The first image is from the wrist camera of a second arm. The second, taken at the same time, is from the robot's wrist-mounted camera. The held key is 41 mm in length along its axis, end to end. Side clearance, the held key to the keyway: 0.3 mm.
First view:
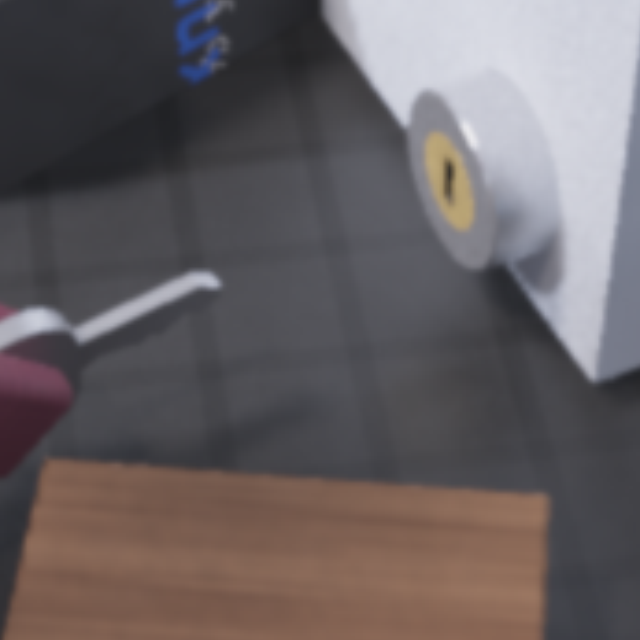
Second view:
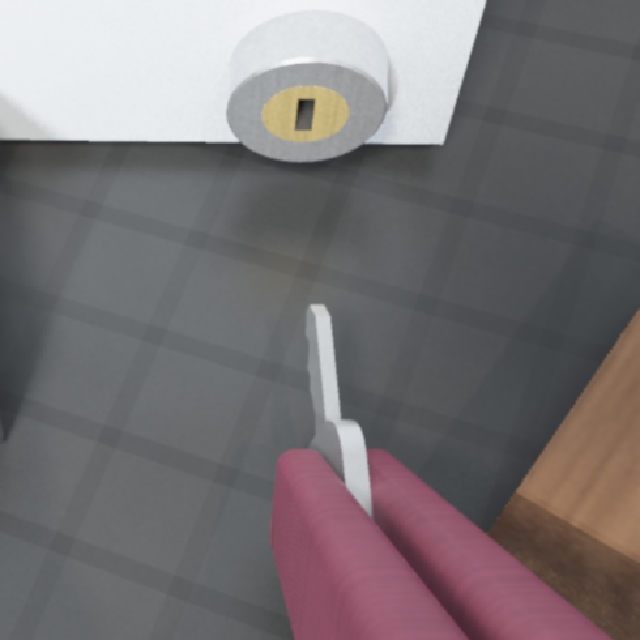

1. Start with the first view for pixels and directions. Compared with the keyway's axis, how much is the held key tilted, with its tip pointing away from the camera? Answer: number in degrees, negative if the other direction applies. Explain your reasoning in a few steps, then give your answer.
If it were straight, the held key would be seen about 75° from end-on
It's seen about 73° from end-on
Its tail end leans 75 - 73 = 2° closer to the camera, so its tip points farther from the camera
Answer: 2
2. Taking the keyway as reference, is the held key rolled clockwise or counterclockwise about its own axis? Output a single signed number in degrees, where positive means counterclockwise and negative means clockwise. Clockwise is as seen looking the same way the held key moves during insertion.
-9
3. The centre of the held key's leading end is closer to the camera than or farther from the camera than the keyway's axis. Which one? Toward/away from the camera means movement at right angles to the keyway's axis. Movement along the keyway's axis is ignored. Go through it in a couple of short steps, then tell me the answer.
The first view: tip at [216, 285], keyway at [449, 181]
The second view: tip at [315, 308], keyway at [304, 114]
Let g be the gap along the axis, d the offset away from the first view's camera, and s the offset downward in the first view
s ≈ 3.1 mm
In the first view it looks 30.1 mm out along the axis: 0.93 g + 0.36 d = 30.1
In the second view it looks 2.7 mm across the axis (right is positive): -0.71 d + 0.71 s = 2.7
Solving: g = 32.6 mm, d = -0.7 mm
Answer: closer
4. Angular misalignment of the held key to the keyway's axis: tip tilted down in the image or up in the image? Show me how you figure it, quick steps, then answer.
Tip at [216, 285]
20 mm back along its center line: [68, 357]
If it were straight, that would be at [58, 338]
The difference has a component of 20.9 px down in the image
At about 8.56 px/mm, that's 20.9 / 8.56 = 2.4 mm
Its tail end leans asin(2.4 / 20) = 7° that way, so its tip points up in the image
Answer: up
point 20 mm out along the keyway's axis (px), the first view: [301, 229]
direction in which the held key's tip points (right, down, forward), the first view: [0.85, -0.43, 0.32]
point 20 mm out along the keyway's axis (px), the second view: [299, 226]
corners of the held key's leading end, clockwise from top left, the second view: [309, 305], [323, 305], [320, 311], [306, 311]
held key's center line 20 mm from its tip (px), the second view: [327, 439]
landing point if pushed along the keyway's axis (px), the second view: [322, 121]
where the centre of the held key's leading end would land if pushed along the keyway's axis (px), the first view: [458, 204]
